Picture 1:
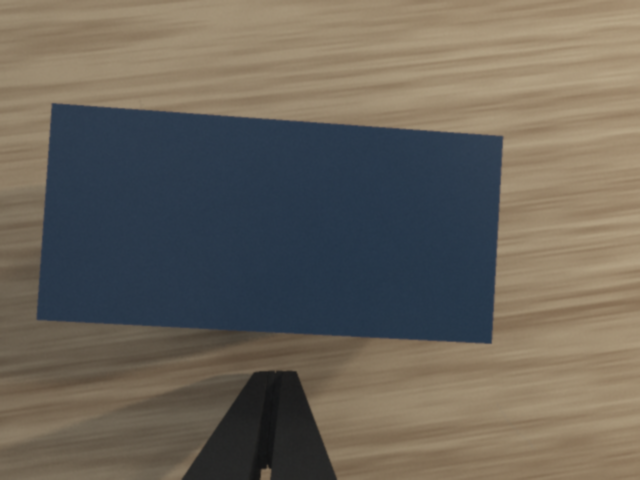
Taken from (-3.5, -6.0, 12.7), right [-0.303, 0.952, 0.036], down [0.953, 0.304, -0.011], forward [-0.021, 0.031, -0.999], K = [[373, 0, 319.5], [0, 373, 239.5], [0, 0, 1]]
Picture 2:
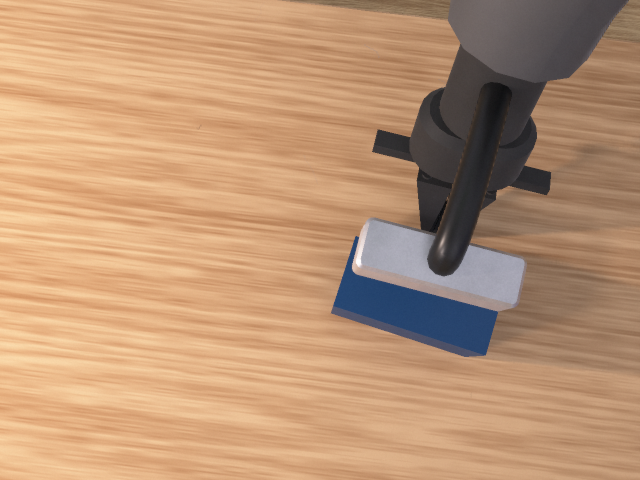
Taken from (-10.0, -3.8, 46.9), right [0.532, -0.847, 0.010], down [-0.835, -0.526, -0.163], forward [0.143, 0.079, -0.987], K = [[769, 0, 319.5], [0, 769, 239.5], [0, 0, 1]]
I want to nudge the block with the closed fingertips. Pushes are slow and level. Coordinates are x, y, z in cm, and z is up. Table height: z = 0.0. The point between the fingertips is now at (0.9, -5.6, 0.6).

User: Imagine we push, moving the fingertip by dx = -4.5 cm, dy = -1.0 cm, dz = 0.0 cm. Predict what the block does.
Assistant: It slides along with almost no turn.

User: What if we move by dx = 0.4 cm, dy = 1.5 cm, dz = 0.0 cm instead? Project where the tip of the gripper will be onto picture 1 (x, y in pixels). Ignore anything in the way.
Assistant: (314, 402)

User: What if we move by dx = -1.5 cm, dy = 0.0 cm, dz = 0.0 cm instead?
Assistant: (289, 333)
